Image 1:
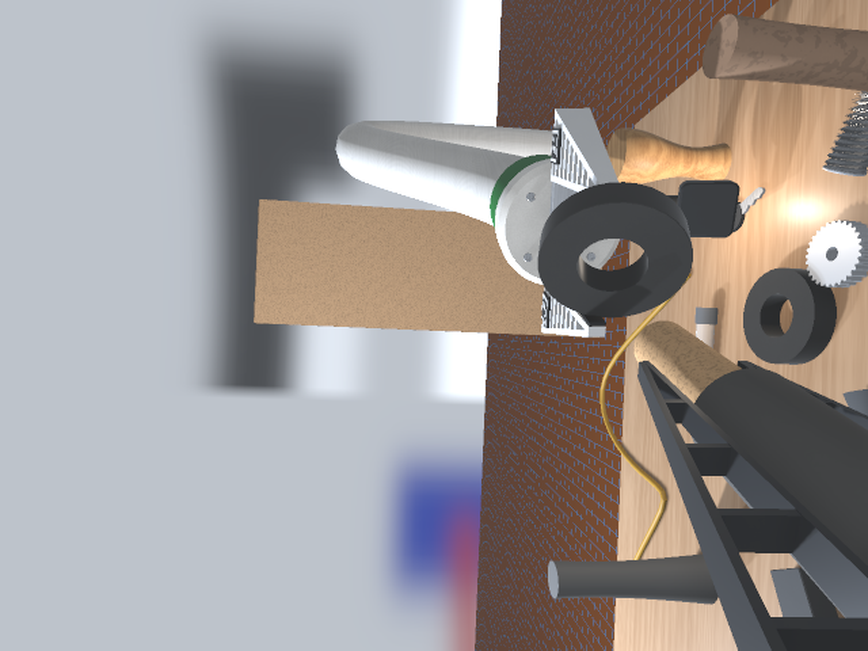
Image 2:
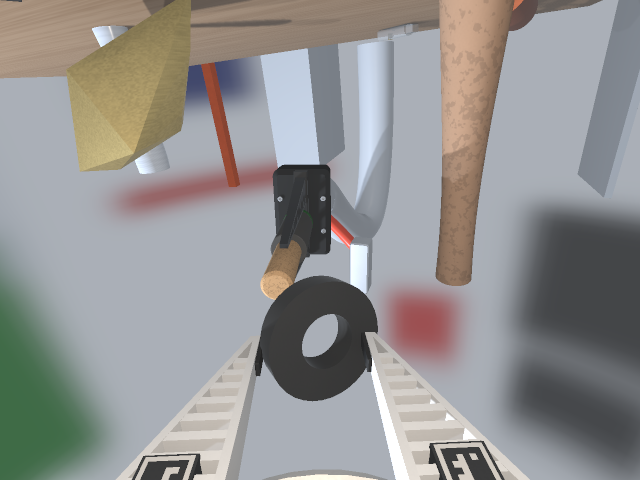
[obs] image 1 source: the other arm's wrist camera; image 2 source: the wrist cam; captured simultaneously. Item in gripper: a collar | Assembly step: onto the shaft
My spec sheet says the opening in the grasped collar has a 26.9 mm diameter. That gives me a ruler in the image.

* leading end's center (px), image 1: (612, 266)
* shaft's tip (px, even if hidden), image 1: (658, 344)
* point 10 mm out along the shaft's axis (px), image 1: (648, 336)
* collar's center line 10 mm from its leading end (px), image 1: (611, 250)
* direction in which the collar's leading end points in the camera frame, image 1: [-0.20, 0.73, -0.66]
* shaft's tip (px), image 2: (276, 287)
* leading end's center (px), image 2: (315, 331)
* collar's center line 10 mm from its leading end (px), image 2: (324, 338)
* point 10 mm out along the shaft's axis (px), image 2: (273, 295)
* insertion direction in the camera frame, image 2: [0.04, -0.34, 0.94]
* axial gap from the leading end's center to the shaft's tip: 27 mm
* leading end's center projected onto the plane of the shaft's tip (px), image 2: (317, 304)
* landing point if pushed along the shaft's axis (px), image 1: (634, 279)
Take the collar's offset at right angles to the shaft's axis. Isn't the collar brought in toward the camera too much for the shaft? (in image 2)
No
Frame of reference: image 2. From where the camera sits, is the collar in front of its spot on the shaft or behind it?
behind
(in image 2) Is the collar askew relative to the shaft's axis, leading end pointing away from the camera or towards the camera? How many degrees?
away, 19°
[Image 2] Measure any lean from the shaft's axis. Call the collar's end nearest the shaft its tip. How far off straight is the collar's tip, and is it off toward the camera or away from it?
19°, away from the camera
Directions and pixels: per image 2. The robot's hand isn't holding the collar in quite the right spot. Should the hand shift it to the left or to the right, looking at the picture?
It should shift it to the left.
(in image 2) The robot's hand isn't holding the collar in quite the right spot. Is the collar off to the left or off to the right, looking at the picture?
It's off to the right.
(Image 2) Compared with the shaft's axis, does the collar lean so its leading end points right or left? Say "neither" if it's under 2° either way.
left
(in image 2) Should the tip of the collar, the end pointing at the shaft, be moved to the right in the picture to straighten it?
Yes
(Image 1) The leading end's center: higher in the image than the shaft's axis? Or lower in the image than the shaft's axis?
higher
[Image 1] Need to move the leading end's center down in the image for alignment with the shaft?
yes
